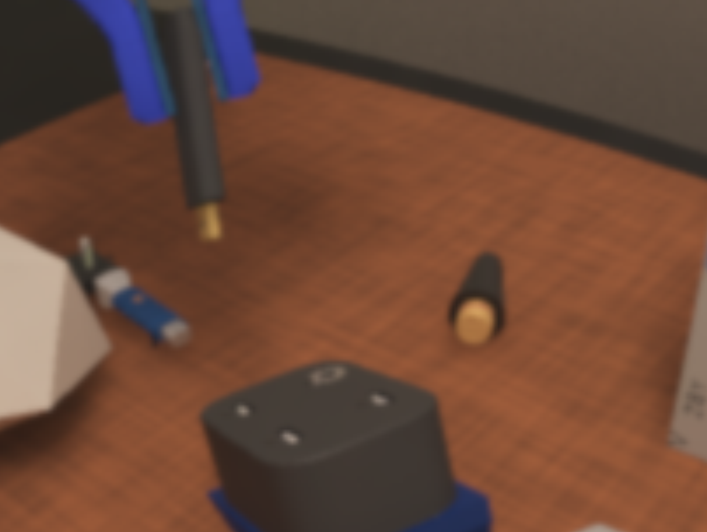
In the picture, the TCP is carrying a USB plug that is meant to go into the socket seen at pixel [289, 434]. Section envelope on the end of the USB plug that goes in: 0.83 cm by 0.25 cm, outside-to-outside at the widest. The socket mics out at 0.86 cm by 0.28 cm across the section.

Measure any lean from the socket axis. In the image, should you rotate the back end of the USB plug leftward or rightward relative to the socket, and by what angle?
Leftward, 5°
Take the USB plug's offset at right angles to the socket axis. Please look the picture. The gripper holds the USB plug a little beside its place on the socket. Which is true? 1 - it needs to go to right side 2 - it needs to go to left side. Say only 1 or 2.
1
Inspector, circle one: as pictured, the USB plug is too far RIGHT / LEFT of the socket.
Left
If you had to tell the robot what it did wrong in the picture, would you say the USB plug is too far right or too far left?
I'd say it's too far left.
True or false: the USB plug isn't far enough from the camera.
False
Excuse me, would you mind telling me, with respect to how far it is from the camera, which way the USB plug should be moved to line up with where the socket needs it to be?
Nearer the camera
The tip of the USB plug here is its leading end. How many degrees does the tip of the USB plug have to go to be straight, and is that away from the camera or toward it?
9°, away from the camera
